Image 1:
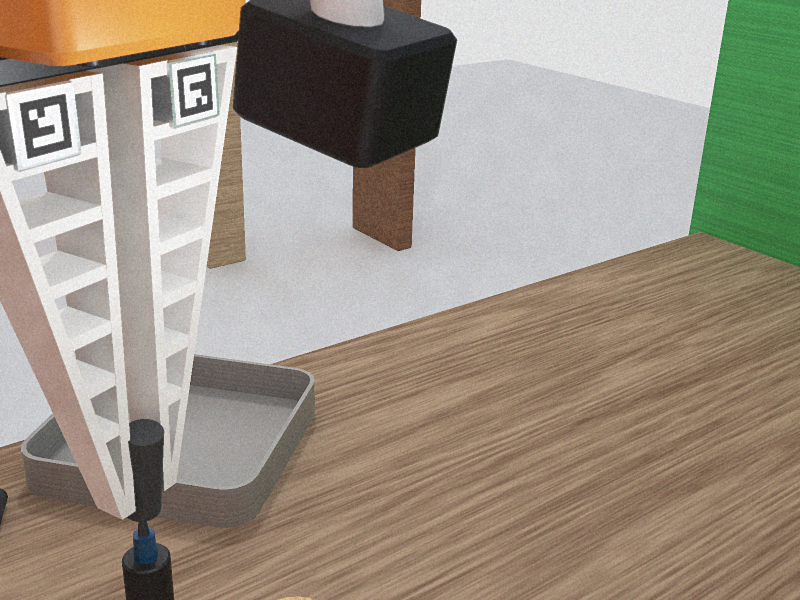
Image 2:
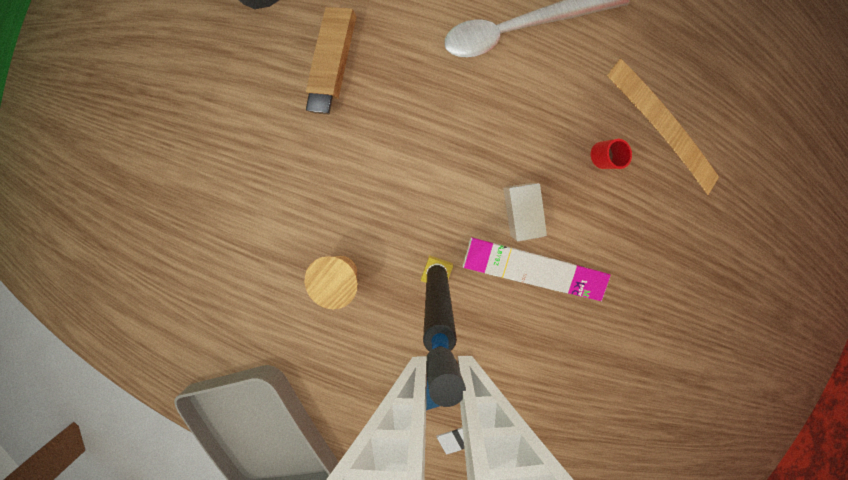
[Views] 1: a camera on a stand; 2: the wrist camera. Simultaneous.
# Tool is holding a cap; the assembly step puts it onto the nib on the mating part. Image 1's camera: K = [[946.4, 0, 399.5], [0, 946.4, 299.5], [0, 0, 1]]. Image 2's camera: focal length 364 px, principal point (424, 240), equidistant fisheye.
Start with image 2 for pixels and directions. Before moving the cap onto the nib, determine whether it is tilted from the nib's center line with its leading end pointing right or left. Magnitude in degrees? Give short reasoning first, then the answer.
Leading end at (440, 360)
30 mm back along its center line: (447, 390)
If it were straight, that would be at (441, 407)
The difference has a component of 6.3 px right
At about 3.35 px/mm, that's 6.3 / 3.35 = 1.9 mm
Its rear end leans asin(1.9 / 30) = 4° that way, so its leading end points left
So: 4° left

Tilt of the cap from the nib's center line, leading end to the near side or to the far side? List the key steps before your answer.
Leading end at (440, 360)
30 mm back along its center line: (447, 390)
If it were straight, that would be at (441, 407)
The difference has a component of 15.4 px to the near side
At about 2.65 px/mm, that's 15.4 / 2.65 = 5.8 mm
Its rear end leans asin(5.8 / 30) = 11° that way, so its leading end points to the far side
So: far side

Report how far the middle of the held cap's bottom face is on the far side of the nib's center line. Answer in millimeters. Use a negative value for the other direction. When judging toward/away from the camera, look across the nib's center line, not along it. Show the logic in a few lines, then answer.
Image 2: leading end at (440, 360), nib at (440, 356)
Image 1: leading end at (141, 508), nib at (142, 518)
Let g be the gap along the axis, d the offset away from image 2's camera, and s the offset to the right in image 2
s ≈ -0.2 mm
In image 2 it looks 1.6 mm out along the axis: 0.48 g + 0.88 d = 1.6
In image 1 it looks 2.8 mm out along the axis: 0.8 g + 0.44 d - 0.4 s = 2.8
Solving: g = 3.4 mm, d = -0.1 mm
So: -0.1
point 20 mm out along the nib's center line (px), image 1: (136, 461)
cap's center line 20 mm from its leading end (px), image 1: (143, 458)
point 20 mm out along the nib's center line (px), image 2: (441, 384)
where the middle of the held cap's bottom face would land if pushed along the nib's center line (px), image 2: (439, 356)
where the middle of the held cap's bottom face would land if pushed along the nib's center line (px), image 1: (142, 518)
